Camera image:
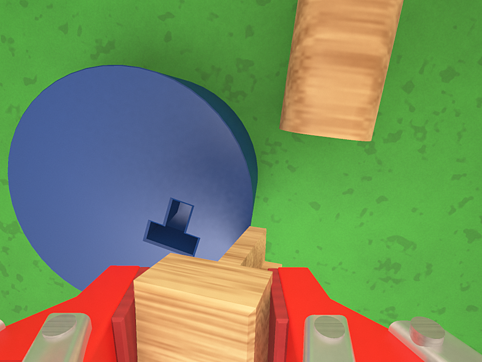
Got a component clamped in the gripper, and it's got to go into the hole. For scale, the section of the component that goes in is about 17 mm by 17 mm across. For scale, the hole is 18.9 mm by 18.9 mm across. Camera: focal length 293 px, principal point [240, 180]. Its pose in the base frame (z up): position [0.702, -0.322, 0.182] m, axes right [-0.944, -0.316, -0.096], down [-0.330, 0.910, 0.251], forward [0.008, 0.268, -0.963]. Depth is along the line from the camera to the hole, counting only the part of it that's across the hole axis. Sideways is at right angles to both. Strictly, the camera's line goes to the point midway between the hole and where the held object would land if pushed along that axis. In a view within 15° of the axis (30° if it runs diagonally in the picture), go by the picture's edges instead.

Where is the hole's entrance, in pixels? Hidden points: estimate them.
[175, 226]
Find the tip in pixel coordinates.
[256, 251]
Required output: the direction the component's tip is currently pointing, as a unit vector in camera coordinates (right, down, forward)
[0.31, -0.17, 0.94]
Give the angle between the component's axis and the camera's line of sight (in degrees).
28°
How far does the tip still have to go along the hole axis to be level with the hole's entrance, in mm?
10 mm
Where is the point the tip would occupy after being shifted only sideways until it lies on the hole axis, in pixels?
[165, 237]
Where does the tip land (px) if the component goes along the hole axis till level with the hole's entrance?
[258, 238]
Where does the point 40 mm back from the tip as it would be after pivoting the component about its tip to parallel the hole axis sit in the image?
[248, 348]
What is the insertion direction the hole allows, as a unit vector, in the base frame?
[0.00, 0.00, -1.00]
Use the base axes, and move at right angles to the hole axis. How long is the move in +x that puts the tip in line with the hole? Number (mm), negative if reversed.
30
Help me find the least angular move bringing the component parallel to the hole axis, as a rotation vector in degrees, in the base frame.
[0, -13, 0]
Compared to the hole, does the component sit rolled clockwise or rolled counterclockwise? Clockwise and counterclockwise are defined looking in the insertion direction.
counterclockwise
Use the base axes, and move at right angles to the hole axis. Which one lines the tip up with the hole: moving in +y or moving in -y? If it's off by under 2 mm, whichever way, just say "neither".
+y
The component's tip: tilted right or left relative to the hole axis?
right
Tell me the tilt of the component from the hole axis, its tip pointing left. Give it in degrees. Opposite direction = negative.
-13
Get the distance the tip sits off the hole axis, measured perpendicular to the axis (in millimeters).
31 mm
